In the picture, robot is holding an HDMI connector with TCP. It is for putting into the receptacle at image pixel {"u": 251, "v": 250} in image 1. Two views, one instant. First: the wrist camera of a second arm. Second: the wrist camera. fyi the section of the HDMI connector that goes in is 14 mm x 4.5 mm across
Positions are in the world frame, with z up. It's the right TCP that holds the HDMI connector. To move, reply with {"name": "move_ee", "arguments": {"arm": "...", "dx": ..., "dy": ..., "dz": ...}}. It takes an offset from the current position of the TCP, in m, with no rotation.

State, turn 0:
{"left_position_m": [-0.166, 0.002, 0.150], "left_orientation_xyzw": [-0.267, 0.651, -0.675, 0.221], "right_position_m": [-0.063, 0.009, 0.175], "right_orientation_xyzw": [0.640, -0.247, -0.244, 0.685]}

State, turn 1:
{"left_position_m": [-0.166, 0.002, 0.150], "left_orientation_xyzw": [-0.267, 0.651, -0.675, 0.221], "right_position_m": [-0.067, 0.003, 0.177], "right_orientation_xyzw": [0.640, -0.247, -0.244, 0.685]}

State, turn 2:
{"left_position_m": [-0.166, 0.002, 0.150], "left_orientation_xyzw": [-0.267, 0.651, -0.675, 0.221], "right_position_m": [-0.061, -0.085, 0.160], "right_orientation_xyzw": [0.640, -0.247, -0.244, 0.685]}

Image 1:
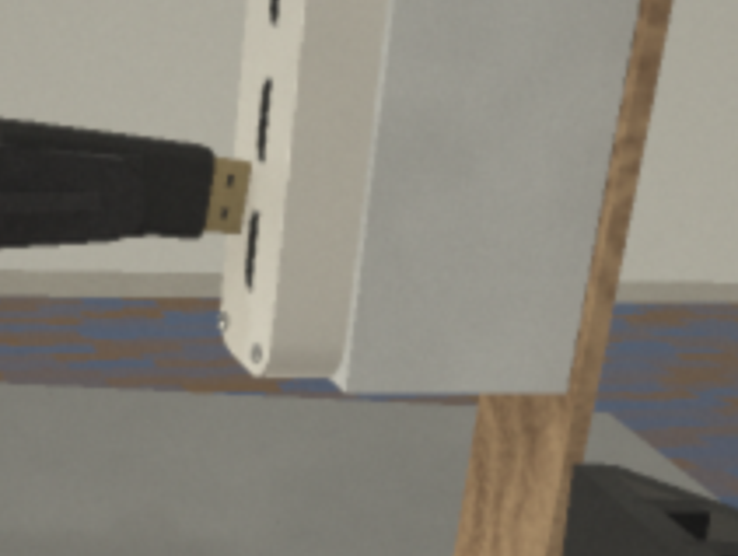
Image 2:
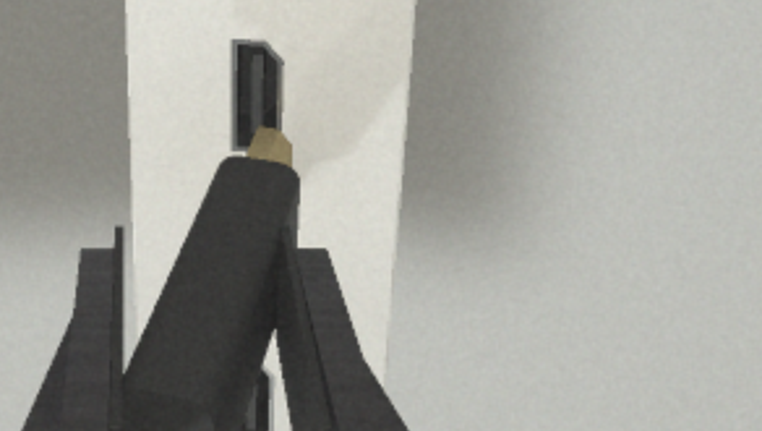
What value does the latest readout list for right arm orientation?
[0.640, -0.247, -0.244, 0.685]

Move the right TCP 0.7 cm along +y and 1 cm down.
{"name": "move_ee", "arguments": {"arm": "right", "dx": 0.000, "dy": 0.007, "dz": -0.010}}
